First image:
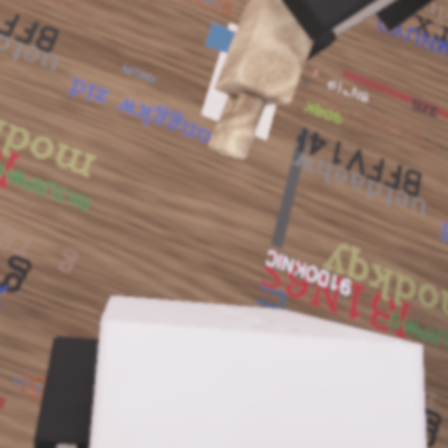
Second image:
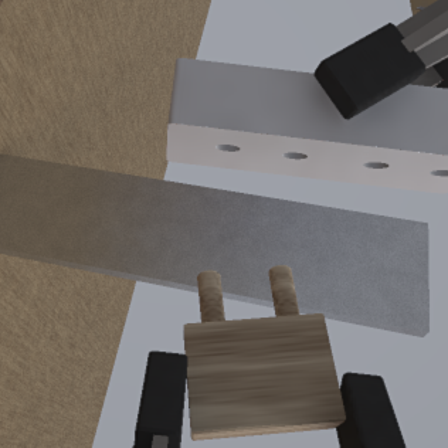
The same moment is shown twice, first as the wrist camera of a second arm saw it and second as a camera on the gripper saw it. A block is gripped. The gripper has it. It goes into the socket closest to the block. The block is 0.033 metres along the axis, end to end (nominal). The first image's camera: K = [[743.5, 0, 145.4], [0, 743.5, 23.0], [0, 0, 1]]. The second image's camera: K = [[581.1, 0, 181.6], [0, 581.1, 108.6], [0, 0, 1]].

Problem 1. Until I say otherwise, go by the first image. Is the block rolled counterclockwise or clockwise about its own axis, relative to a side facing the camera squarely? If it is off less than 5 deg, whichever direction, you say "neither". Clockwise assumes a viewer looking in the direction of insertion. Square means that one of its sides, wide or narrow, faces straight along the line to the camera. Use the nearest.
Counterclockwise

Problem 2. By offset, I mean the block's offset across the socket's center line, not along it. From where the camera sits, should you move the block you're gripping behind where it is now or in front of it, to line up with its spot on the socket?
In front

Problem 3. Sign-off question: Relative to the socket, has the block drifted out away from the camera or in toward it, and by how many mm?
Out away from the camera, 2 mm

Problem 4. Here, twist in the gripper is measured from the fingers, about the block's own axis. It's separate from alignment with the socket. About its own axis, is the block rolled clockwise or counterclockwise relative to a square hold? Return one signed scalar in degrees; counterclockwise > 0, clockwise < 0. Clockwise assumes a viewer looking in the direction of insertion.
2

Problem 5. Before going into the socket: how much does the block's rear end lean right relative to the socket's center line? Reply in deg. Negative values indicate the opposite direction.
19

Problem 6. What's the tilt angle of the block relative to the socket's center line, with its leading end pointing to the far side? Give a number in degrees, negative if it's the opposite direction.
8
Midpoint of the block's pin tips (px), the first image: (225, 154)
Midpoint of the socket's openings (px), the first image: (227, 309)
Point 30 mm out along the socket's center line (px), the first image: (233, 146)
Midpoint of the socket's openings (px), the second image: (261, 152)
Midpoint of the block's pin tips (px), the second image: (243, 270)
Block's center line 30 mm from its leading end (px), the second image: (264, 413)
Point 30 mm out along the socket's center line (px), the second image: (252, 277)
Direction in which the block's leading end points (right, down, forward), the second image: [-0.07, -0.81, 0.59]
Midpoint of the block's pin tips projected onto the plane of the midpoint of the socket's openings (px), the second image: (252, 152)
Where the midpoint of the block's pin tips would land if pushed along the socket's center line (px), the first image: (218, 308)

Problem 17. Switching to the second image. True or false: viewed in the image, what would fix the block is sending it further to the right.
True
